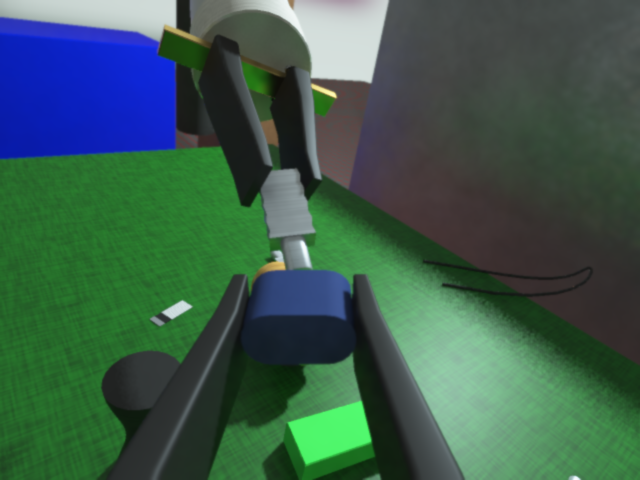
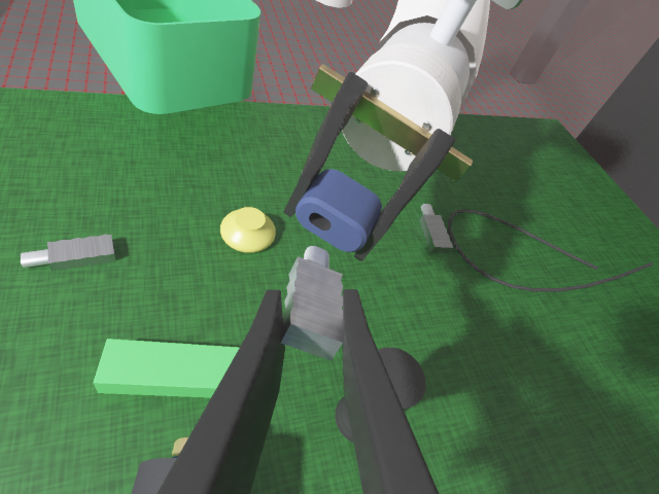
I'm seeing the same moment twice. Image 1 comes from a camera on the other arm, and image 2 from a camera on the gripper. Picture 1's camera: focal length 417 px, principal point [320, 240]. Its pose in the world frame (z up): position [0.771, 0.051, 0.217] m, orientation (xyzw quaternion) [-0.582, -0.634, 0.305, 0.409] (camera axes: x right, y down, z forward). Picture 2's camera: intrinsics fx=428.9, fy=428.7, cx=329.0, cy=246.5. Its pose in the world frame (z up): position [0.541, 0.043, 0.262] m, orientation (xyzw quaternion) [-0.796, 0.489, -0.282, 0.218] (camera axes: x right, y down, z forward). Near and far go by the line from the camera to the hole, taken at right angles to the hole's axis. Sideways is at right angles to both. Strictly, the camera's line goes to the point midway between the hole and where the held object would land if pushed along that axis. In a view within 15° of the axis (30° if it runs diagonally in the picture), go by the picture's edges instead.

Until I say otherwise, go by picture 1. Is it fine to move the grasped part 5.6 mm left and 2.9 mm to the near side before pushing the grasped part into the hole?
Not yet. That move goes the wrong way. Tilt the grasped part's tail end 14 deg right and 22 deg to the far side, pivoting on its tip. Roll it 2 deg clockwise, as seen from its tail end. Shift the grasped part 5.6 mm right and 2.9 mm to the near side. Then guide it straight in.
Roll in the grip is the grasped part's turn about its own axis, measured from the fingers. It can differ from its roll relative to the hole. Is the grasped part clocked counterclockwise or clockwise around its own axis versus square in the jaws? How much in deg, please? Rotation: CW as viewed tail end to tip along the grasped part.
clockwise, 25 deg
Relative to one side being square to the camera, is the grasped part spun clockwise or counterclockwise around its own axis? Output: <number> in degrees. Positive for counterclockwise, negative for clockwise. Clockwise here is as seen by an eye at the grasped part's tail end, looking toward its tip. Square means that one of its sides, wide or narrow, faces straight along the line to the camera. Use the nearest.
10
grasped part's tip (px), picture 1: [299, 273]
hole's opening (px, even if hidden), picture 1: [315, 290]
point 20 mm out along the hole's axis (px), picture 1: [315, 257]
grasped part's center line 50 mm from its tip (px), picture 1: [277, 177]
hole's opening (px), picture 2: [319, 221]
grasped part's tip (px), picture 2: [316, 254]
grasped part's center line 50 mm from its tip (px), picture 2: [311, 342]
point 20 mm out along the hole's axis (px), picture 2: [299, 254]
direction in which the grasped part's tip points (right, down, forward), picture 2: [0.00, -0.49, 0.87]
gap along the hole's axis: 13.4 mm
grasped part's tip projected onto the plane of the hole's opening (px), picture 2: [329, 233]
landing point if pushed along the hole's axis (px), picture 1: [298, 296]
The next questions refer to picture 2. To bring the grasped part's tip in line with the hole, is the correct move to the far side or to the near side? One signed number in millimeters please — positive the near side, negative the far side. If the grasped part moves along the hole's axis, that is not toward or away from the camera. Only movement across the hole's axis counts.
2.7
